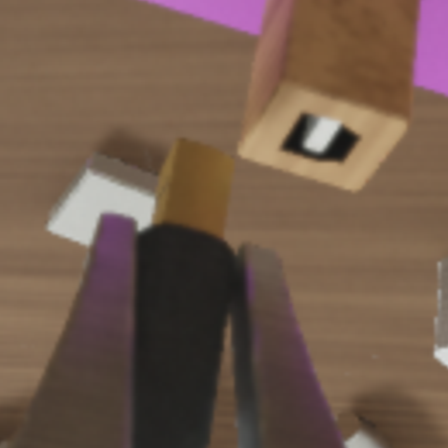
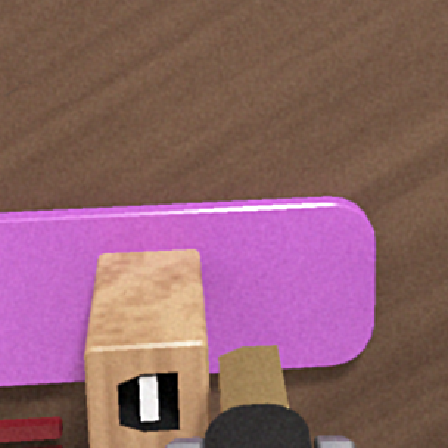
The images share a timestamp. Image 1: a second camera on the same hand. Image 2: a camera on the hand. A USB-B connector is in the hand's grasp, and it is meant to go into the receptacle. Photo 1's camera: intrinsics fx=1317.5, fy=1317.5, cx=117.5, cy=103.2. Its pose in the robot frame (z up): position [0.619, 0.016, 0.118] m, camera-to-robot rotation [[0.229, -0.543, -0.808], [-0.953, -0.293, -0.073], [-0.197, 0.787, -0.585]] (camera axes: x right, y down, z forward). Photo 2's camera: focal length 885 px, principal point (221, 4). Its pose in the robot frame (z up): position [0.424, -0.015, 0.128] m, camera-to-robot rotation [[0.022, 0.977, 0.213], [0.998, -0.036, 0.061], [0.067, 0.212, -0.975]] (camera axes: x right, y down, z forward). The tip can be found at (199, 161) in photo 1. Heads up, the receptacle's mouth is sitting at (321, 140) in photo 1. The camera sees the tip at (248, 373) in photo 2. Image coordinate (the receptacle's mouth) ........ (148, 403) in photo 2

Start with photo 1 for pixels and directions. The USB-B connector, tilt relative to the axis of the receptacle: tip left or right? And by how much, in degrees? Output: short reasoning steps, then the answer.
Tip at (199, 161)
30 mm back along its center line: (158, 395)
If it were straight, that would be at (152, 395)
The difference has a component of 5.6 px right
At about 9.6 px/mm, that's 5.6 / 9.6 = 0.6 mm
Its tail end leans asin(0.6 / 30) = 1° that way, so its tip points left
Answer: Left, 1°
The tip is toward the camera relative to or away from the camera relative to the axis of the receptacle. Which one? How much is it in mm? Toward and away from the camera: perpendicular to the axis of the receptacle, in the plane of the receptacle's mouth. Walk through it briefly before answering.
Photo 1: tip at (199, 161), receptacle at (321, 140)
Photo 2: tip at (248, 373), receptacle at (148, 403)
Let g be the gap along the axis, d the offset away from photo 1's camera, and s the offset to the right in photo 1
s ≈ -13.6 mm
In photo 1 it looks 4.4 mm out along the axis: 0.81 g + 0.59 d + 0.03 s = 4.4
In photo 2 it looks -3.2 mm out along the axis: 0.59 g - 0.77 d + 0.23 s = -3.2
Solving: g = 3.8 mm, d = 3.0 mm
Answer: Away, 3.0 mm
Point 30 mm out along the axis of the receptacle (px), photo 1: (290, 374)
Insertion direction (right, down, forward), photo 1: [0.20, -0.79, 0.59]
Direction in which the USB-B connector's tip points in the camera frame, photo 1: [0.18, -0.79, 0.59]
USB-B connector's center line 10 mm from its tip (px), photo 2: (255, 429)
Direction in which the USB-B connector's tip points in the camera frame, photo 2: [-0.05, -0.22, 0.97]
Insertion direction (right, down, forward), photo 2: [-0.07, -0.21, 0.98]
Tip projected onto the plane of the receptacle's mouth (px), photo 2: (245, 355)
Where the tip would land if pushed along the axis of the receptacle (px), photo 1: (204, 136)
